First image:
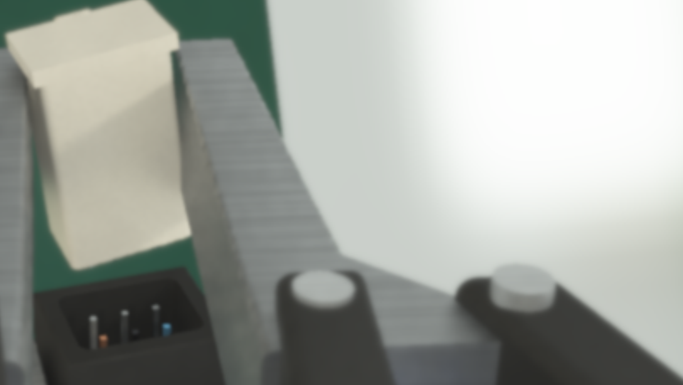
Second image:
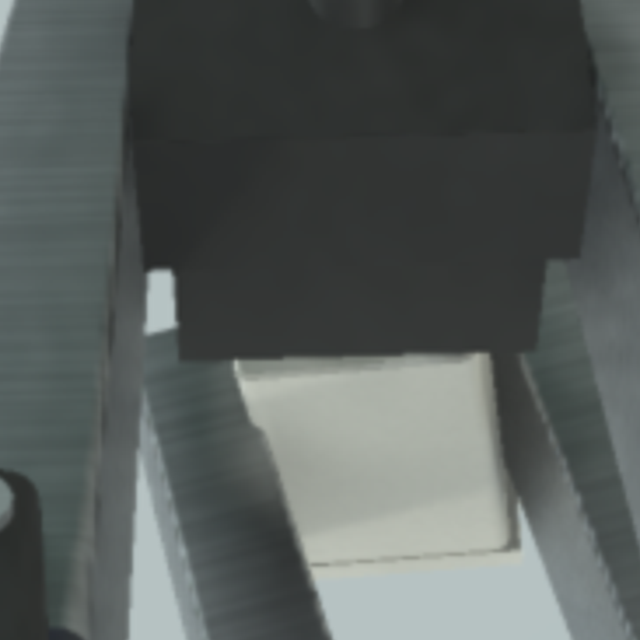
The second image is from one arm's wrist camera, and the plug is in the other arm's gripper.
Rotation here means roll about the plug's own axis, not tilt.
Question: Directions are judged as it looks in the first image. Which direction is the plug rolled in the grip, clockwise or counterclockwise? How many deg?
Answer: counterclockwise, 16°
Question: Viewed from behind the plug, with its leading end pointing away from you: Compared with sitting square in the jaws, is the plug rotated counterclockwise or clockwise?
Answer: counterclockwise
